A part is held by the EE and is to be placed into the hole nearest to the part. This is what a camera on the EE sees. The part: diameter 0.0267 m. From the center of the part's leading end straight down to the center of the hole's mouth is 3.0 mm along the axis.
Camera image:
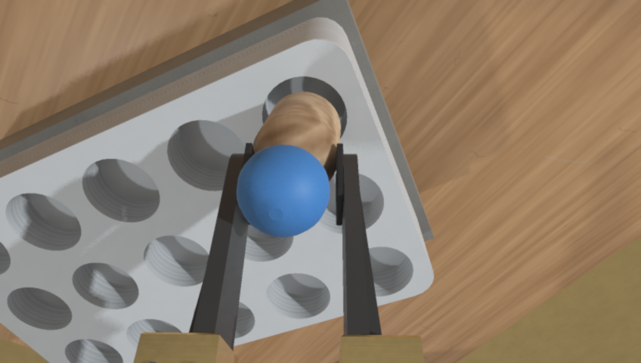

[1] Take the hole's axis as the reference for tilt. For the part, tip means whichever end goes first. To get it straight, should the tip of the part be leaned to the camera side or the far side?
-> Lean it 5° to the camera side.

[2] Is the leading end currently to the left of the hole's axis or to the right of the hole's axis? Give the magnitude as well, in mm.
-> 0.5 mm right

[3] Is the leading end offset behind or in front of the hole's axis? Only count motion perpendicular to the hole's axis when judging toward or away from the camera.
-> behind

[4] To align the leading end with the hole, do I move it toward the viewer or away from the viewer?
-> toward

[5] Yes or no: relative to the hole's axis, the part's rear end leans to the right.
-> no

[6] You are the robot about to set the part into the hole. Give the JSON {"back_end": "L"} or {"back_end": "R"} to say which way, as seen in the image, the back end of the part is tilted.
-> {"back_end": "L"}
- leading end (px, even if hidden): (304, 127)
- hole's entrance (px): (304, 118)
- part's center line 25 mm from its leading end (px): (296, 152)
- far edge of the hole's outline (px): (299, 155)
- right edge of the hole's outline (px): (346, 124)
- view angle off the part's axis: 20°
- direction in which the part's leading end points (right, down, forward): [0.07, -0.44, 0.89]
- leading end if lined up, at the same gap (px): (304, 121)
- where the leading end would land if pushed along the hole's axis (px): (305, 124)
